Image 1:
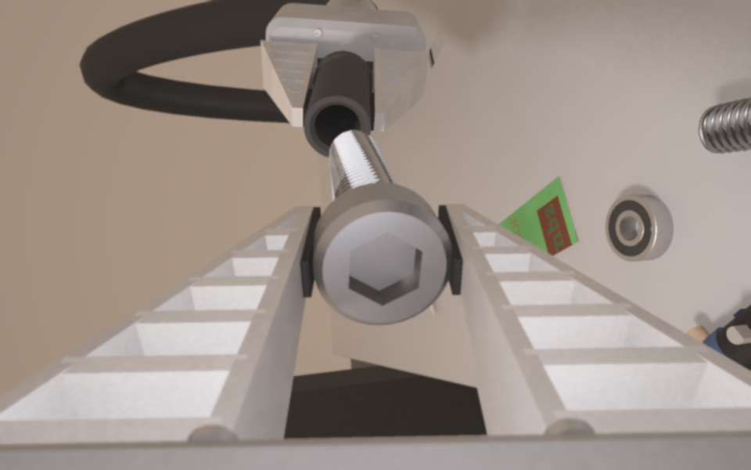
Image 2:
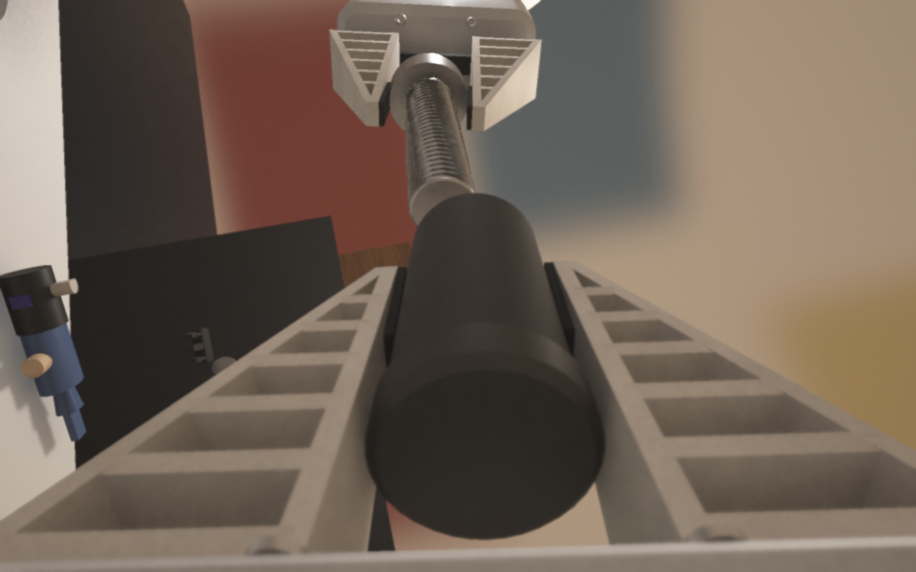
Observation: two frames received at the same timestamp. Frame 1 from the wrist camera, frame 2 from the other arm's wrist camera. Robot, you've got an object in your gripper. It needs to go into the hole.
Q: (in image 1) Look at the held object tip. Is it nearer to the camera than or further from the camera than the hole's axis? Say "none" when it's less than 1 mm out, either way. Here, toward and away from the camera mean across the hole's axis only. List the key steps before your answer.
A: Image 1: tip at (353, 153), hole at (337, 128)
Image 2: tip at (444, 209), hole at (474, 252)
Let g be the gap along the axis, d the offset away from image 1's camera, and s the offset to the right in image 1
s ≈ 7.7 mm
In image 1 it looks 8.7 mm out along the axis: 0.38 g + 0.92 d - 0.04 s = 8.7
In image 2 it looks 12.4 mm out along the axis: 0.4 g - 0.92 d - 0.03 s = 12.4
Solving: g = 27.7 mm, d = -1.7 mm
Answer: nearer
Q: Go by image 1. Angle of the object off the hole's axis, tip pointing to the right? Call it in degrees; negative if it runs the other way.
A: -4
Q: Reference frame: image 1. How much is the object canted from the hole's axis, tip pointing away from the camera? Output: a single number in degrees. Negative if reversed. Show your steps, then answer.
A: Tip at (353, 153)
50 mm back along its center line: (365, 195)
If it were straight, that would be at (350, 222)
The difference has a component of 26.2 px nearer to the camera
At about 2.76 px/mm, that's 26.2 / 2.76 = 9.5 mm
Its tail end leans asin(9.5 / 50) = 11° that way, so its tip points further from the camera
Answer: 11
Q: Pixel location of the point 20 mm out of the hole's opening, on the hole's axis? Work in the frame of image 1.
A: (335, 147)
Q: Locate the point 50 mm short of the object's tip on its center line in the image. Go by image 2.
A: (434, 138)
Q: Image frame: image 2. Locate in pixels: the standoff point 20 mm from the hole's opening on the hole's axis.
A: (472, 223)
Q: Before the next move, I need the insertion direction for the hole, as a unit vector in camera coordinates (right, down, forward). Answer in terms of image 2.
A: [0.00, 0.43, -0.90]
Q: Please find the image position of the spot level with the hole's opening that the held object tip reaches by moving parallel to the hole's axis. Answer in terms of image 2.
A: (441, 248)
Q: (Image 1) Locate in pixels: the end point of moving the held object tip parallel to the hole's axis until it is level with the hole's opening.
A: (355, 126)
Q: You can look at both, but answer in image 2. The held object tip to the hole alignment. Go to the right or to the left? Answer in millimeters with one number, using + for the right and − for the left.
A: 7.9
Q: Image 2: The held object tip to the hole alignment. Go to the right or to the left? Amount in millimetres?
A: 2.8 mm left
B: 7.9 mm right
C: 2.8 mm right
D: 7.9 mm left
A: B
